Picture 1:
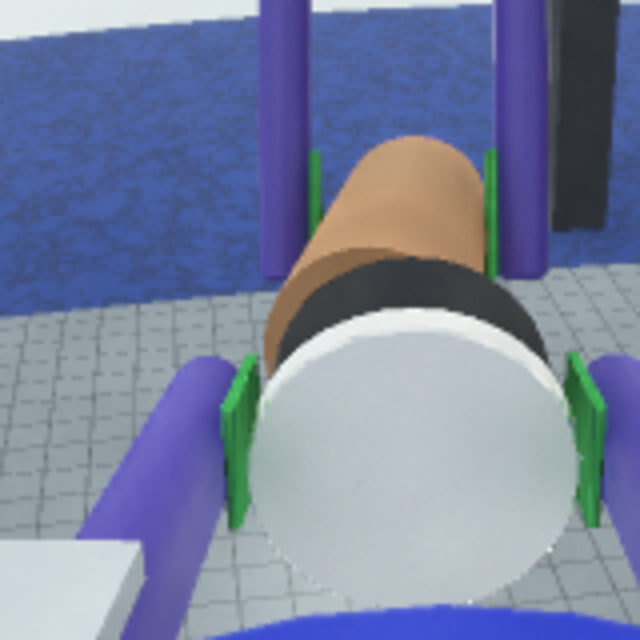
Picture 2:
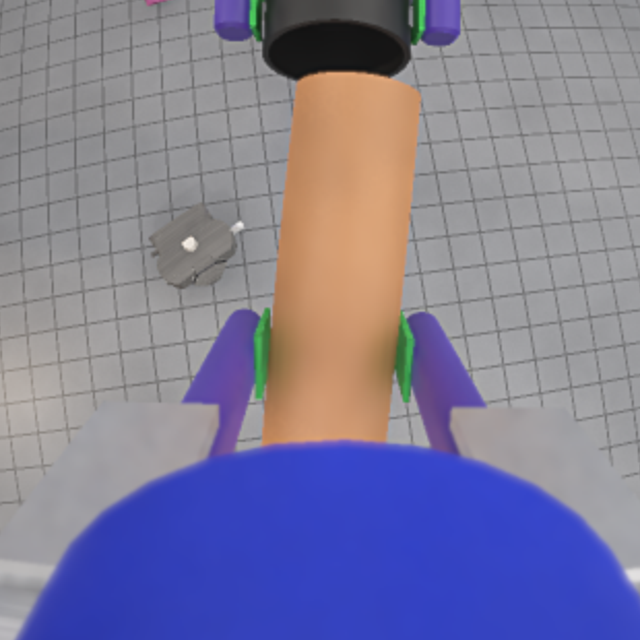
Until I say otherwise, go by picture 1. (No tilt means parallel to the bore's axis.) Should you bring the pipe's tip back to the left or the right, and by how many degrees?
The right, 5°
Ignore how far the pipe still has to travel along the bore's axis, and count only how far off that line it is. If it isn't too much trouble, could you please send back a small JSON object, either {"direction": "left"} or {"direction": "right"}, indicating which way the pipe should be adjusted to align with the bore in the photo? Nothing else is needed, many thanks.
{"direction": "right"}
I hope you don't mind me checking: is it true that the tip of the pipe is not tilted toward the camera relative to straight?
No
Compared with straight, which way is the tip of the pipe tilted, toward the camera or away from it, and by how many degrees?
Toward the camera, 8°
